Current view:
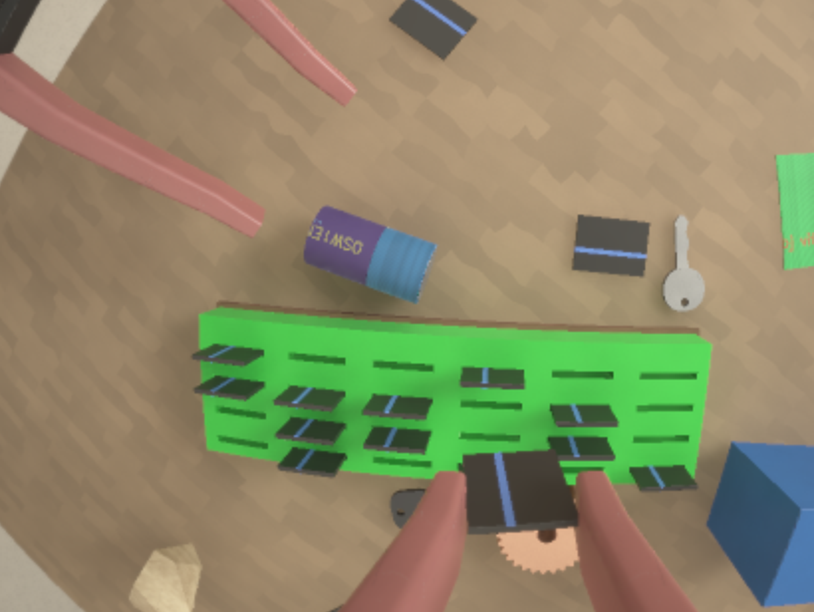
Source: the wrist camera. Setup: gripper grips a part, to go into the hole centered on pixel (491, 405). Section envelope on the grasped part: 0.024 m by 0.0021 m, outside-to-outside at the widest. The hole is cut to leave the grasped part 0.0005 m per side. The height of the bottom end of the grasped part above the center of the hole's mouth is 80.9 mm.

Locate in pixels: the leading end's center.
(508, 455)

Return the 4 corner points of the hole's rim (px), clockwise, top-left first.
(460, 399), (522, 402), (522, 410), (459, 407)

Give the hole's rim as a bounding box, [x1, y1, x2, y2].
[459, 399, 522, 410]

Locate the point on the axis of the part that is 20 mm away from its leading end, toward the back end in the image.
(518, 497)

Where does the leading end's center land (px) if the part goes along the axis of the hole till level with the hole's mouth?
(504, 372)

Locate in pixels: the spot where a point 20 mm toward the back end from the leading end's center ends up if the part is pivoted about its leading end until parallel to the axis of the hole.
(510, 489)

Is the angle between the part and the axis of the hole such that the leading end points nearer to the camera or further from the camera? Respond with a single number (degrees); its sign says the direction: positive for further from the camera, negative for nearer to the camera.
-6

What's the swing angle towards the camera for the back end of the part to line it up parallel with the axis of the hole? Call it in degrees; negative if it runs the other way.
6

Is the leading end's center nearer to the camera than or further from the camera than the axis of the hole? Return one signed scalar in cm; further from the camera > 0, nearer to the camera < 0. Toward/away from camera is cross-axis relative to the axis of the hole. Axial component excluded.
-1.39

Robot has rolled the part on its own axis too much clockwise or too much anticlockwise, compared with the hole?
anticlockwise

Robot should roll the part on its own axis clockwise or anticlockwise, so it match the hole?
clockwise
